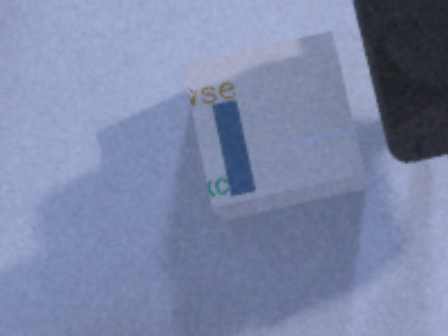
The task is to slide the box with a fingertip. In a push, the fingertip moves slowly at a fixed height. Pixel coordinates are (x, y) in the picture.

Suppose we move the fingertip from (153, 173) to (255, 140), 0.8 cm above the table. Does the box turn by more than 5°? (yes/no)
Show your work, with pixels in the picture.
In the picture, it goes mostly right.
The center of mass is at (276, 127). Projected to the push's height, it's at (278, 132).
The push's line passes through the center of mass.
Pushing right, through the center of mass, slides it with almost no turn.
Answer: no
